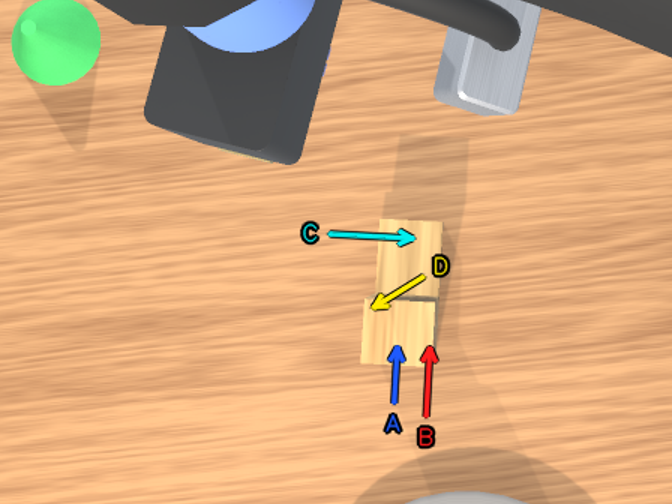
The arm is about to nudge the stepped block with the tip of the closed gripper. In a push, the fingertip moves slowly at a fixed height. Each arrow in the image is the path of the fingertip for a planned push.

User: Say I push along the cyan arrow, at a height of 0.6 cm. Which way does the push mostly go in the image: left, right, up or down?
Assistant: right

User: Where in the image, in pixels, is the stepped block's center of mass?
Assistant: [404, 313]

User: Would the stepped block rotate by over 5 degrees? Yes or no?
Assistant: Yes
